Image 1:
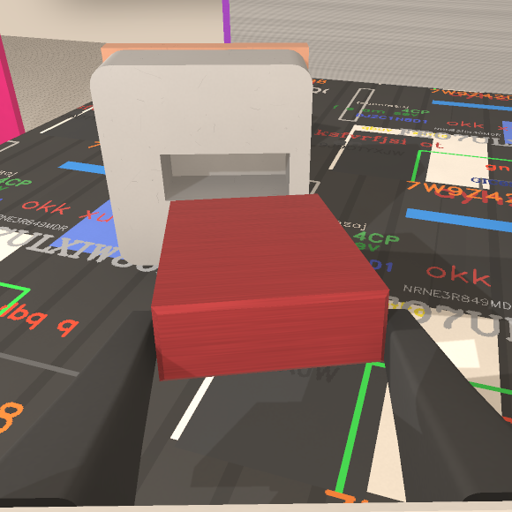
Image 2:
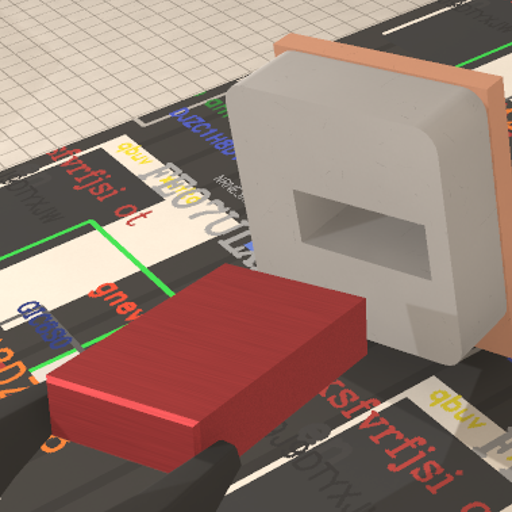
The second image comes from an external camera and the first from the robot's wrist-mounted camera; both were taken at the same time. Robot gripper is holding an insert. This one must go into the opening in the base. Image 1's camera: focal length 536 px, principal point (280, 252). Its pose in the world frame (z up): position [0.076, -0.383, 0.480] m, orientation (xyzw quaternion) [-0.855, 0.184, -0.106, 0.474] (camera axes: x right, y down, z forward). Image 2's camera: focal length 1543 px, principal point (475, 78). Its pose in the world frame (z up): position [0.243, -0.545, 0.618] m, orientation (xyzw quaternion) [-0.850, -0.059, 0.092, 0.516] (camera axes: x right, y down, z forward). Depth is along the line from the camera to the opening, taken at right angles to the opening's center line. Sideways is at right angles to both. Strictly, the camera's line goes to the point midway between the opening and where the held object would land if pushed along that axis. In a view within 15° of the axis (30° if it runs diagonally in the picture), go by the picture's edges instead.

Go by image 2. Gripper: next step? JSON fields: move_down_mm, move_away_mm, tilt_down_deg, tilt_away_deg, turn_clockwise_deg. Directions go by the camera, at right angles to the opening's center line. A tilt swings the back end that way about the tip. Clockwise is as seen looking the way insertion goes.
{"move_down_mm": -3.4, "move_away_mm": 6.0, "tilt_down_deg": 4, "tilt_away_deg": 11, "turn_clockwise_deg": 0}
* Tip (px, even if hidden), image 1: (245, 221)
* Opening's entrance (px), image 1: (226, 177)
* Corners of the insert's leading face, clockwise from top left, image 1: (174, 203), (313, 196), (312, 238), (178, 246)
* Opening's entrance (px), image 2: (360, 234)
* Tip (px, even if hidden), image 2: (297, 306)
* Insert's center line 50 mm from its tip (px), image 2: (162, 401)
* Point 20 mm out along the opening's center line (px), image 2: (313, 274)
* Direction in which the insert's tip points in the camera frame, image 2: [0.47, -0.28, 0.83]
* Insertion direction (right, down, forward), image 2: [0.54, -0.43, 0.73]
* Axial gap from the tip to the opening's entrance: 34.1 mm
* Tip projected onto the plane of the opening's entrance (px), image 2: (381, 234)
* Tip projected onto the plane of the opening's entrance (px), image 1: (246, 172)

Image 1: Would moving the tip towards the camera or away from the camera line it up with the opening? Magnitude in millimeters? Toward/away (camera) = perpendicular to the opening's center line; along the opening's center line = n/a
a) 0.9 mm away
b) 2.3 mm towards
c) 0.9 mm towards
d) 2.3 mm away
d
